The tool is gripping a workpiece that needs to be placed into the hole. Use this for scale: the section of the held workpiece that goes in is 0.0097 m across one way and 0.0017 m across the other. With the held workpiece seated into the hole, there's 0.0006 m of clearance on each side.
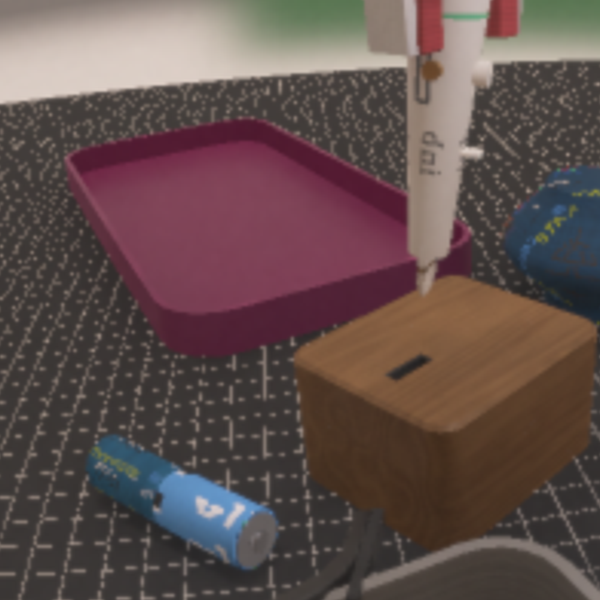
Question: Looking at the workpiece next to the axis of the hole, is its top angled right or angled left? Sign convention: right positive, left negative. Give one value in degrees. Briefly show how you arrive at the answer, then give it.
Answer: Lower end at [425, 290]
50 mm back along its center line: [442, 69]
If it were straight, that would be at [420, 68]
The difference has a component of 22.4 px right
At about 4.89 px/mm, that's 22.4 / 4.89 = 4.6 mm
Its top leans asin(4.6 / 50) = 5° that way, so its lower end points left
Answer: +5

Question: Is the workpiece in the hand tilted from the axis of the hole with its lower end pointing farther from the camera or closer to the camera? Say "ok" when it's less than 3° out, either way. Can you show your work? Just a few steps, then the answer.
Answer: If it were straight, the workpiece would be seen about 64° from end-on
It's seen about 64° from end-on
Its top leans 64 - 64 = 0°
Answer: ok

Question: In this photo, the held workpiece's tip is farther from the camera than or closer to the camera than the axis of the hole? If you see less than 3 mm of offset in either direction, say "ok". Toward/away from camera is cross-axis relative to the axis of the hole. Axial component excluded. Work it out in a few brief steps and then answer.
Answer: Lower end at [425, 290], hole at [409, 366]
Gap along the axis ≈ 11.8 mm
Pushed straight in, it lands at [427, 336]
Its miss has a component of 29.8 px farther from the camera
Scale that way ≈ 2.21 px/mm
Offset = 29.8 / 2.21 = 13.5 mm
Answer: farther
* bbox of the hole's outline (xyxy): [386, 355, 431, 379]
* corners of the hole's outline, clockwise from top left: [386, 374], [421, 355], [431, 359], [396, 379]
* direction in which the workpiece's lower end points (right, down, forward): [-0.10, 0.92, 0.39]
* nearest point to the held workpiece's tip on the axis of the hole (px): [406, 318]
